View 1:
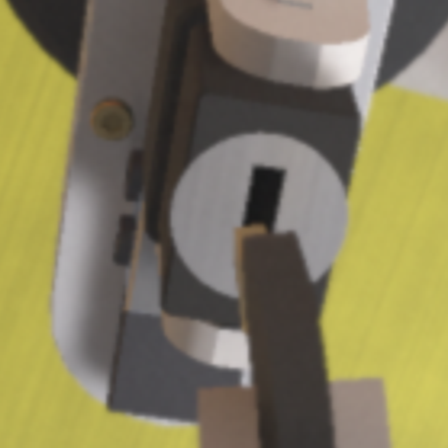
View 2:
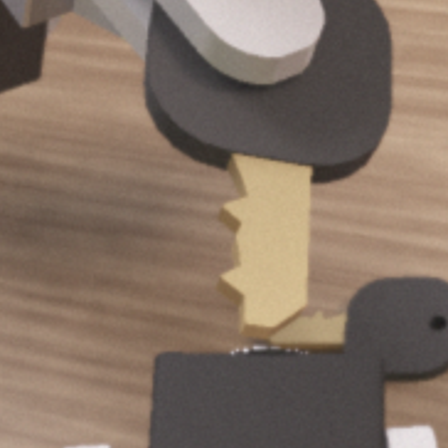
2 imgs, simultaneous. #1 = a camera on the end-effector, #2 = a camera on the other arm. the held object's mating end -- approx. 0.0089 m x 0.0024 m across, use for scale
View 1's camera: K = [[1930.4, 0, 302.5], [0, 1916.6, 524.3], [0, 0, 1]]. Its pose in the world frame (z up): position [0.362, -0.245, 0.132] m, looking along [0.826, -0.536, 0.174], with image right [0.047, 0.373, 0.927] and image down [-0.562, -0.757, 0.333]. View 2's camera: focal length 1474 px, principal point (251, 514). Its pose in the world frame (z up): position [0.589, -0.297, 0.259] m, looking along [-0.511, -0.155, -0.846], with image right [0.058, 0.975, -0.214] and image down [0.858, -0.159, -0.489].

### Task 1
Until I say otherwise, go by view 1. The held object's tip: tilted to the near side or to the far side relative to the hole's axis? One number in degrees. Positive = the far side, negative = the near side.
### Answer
0
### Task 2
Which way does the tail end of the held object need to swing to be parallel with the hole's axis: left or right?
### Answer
left
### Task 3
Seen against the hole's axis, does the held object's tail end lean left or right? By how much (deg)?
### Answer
right, 2 deg
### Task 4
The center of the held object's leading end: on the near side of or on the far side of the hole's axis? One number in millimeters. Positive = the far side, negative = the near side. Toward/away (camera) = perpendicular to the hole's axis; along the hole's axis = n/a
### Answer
+1.2
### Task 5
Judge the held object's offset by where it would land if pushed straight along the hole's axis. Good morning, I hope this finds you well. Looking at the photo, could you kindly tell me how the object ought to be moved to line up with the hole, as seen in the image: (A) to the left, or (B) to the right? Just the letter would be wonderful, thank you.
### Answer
B
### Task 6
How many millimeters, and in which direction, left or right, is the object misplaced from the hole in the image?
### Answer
1.4 mm, left
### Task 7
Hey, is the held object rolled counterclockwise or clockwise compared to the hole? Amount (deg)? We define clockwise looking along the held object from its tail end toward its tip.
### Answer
counterclockwise, 14 deg
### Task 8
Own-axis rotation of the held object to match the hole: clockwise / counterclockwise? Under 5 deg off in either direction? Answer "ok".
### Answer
clockwise
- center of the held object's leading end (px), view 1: (249, 264)
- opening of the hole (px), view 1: (259, 218)
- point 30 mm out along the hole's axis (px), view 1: (282, 371)
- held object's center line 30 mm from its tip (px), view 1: (288, 429)
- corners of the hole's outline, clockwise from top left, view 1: (252, 163), (286, 168), (266, 271), (233, 266)
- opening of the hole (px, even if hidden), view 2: (270, 390)
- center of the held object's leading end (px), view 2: (256, 331)
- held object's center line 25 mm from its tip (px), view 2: (267, 114)
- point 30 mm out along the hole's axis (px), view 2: (278, 130)
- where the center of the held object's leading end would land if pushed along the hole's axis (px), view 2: (254, 395)
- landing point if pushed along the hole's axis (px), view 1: (245, 233)
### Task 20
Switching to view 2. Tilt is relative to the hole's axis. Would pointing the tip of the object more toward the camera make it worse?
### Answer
No
